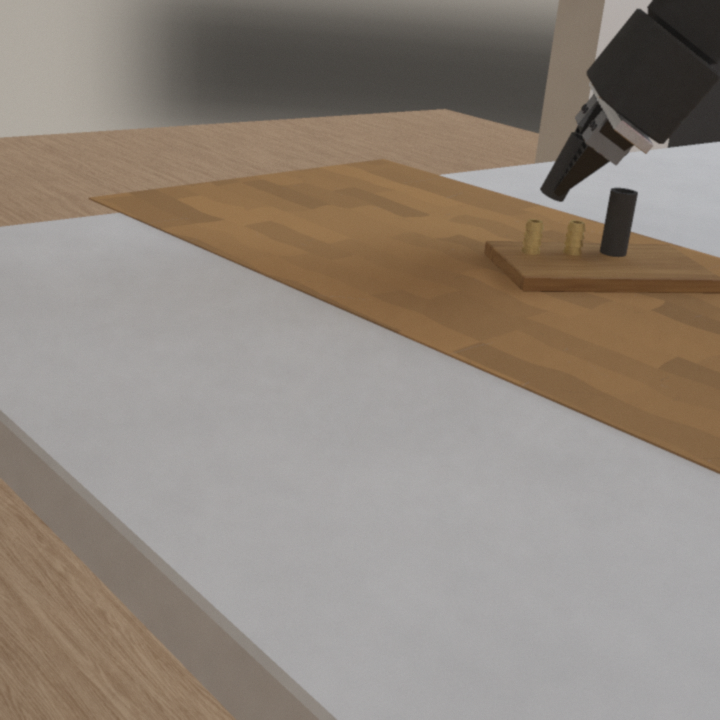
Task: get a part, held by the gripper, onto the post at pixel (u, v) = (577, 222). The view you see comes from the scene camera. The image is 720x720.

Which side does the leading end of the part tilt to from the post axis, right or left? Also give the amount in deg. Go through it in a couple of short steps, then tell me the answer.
Leading end at (551, 195)
30 mm back along its center line: (577, 149)
If it were straight, that would be at (559, 143)
The difference has a component of 18.6 px right
At about 1.8 px/mm, that's 18.6 / 1.8 = 10.3 mm
Its upper end leans asin(10.3 / 30) = 20° that way, so its leading end points left
Answer: left, 20 degrees
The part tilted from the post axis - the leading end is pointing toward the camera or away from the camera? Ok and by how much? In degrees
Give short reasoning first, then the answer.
If it were straight, the part would be seen about 77° from end-on
It's seen about 74° from end-on
Its upper end leans 77 - 74 = 3° toward the camera, so its leading end points away from the camera
Answer: away, 3 degrees
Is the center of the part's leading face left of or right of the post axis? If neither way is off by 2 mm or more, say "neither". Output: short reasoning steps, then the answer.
Leading end at (551, 195), post at (577, 222)
Gap along the axis ≈ 10.0 mm
Pushed straight on, it lands at (548, 212)
Its miss has a component of 29.6 px left
Scale that way ≈ 1.77 px/mm
Offset = 29.6 / 1.77 = 16.7 mm
Answer: left
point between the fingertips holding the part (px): (554, 188)
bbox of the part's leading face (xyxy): [539, 188, 563, 202]
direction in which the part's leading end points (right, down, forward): [-0.40, 0.78, 0.47]
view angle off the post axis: 76 degrees
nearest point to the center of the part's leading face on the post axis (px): (580, 204)
